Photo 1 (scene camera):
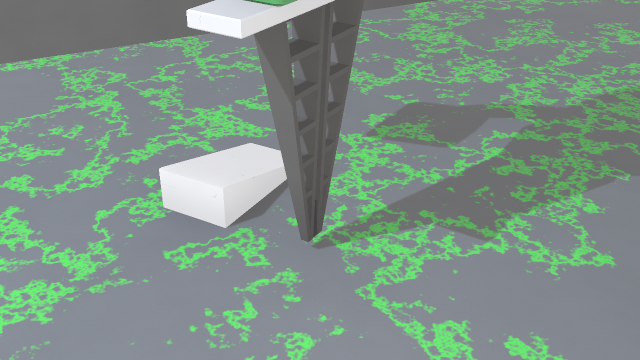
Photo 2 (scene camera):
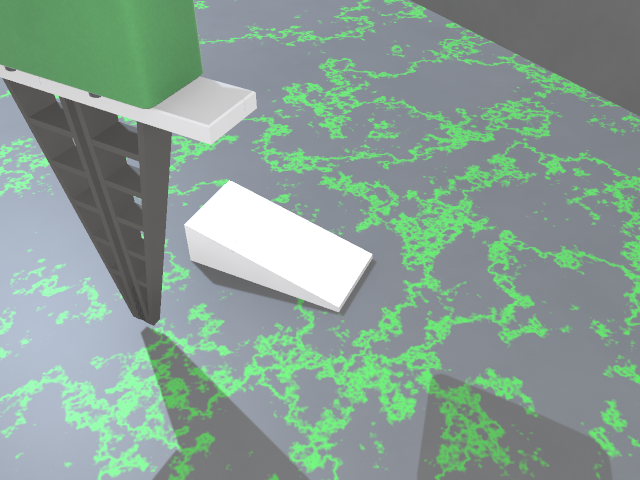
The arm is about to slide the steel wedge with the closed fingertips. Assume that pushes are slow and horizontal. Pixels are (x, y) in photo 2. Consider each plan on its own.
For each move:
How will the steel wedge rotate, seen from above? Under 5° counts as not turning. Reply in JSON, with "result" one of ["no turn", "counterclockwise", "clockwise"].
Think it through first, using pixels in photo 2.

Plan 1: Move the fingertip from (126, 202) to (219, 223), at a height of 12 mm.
Center of mass: (262, 241)
Looking along the push, its line passes 1 mm left of the center of mass.
That leaves almost no lever to turn it.
Answer: {"result": "no turn"}

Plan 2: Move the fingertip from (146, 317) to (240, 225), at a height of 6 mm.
Center of mass: (262, 241)
Looking along the push, its line passes 17 mm left of the center of mass.
Pushing on the left turns it clockwise.
Answer: {"result": "clockwise"}

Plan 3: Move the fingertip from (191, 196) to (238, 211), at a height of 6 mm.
Center of mass: (262, 241)
Looking along the push, its line passes 17 mm left of the center of mass.
Pushing on the left turns it clockwise.
Answer: {"result": "clockwise"}
